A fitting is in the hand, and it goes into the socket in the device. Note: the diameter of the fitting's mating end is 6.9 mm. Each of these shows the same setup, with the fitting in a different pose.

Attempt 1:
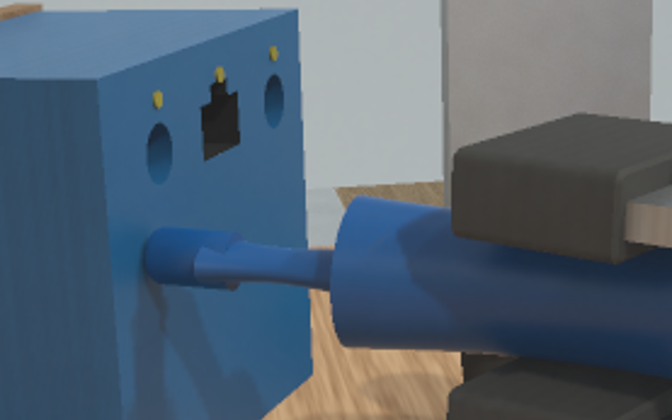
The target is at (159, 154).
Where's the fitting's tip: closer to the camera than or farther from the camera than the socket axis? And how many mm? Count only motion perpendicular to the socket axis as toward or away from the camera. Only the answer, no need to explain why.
1.7 mm closer
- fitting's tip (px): (156, 254)
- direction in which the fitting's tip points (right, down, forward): [-0.92, -0.11, 0.37]

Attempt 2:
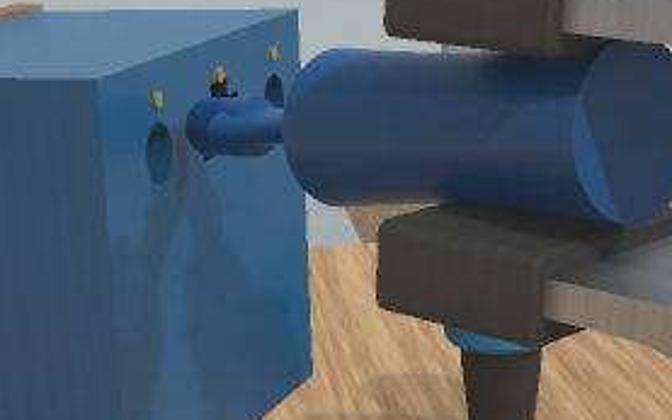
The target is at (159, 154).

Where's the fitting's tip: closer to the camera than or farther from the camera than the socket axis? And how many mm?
5.5 mm farther
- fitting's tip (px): (204, 126)
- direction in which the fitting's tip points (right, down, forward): [-0.62, -0.12, 0.78]

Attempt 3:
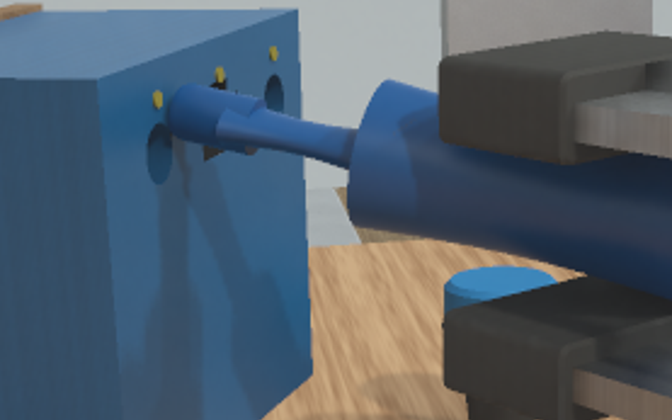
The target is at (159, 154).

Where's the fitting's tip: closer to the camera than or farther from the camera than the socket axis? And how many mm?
3.8 mm farther
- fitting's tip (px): (179, 110)
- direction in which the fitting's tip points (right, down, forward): [-0.91, -0.25, 0.32]

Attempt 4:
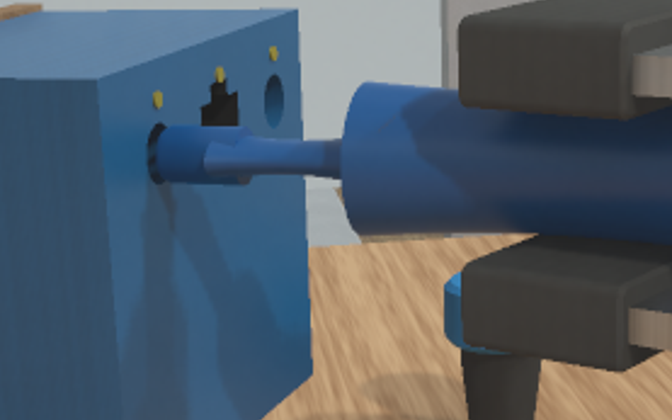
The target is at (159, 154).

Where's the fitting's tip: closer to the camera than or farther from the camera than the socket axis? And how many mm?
0.0 mm
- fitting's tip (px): (166, 154)
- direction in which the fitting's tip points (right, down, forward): [-0.92, -0.08, 0.39]

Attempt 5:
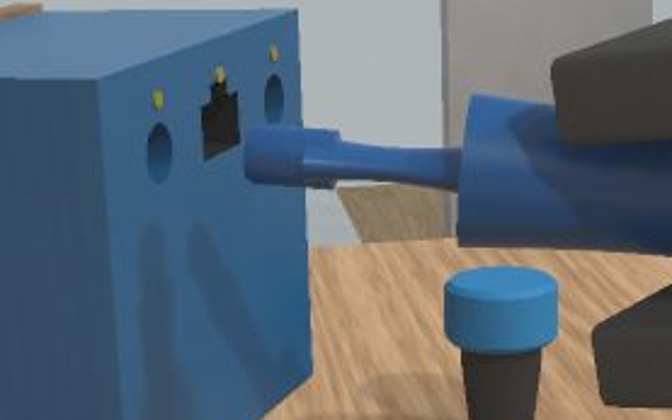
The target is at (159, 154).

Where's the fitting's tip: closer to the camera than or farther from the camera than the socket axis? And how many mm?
2.1 mm closer
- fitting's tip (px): (249, 153)
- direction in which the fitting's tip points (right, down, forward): [-0.98, -0.10, 0.19]

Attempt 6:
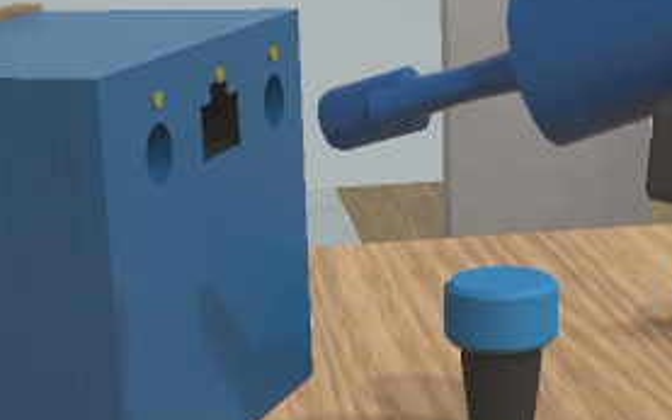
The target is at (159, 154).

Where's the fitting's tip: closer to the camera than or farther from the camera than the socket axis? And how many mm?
11.1 mm closer
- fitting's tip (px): (332, 121)
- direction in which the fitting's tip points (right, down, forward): [-0.82, 0.16, 0.54]

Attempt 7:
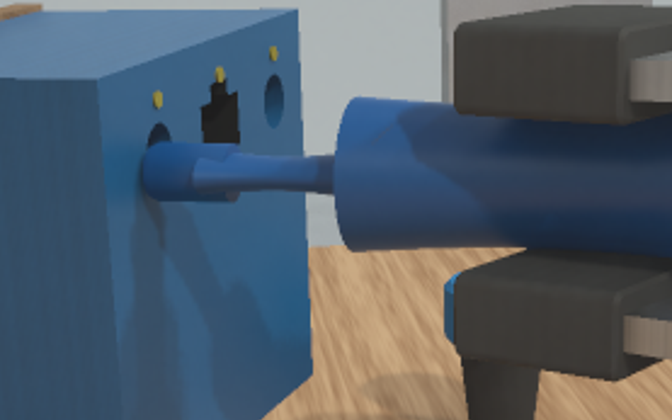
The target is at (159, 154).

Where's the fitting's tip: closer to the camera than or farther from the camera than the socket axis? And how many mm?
3.1 mm closer
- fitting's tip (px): (152, 171)
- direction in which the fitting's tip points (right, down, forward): [-0.93, -0.06, 0.35]

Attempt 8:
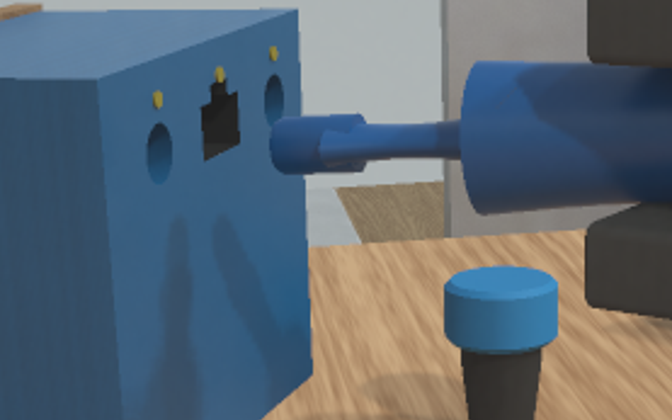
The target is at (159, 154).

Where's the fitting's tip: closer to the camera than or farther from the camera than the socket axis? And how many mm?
5.6 mm farther
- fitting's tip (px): (279, 146)
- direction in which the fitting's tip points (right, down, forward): [-0.91, -0.02, 0.42]
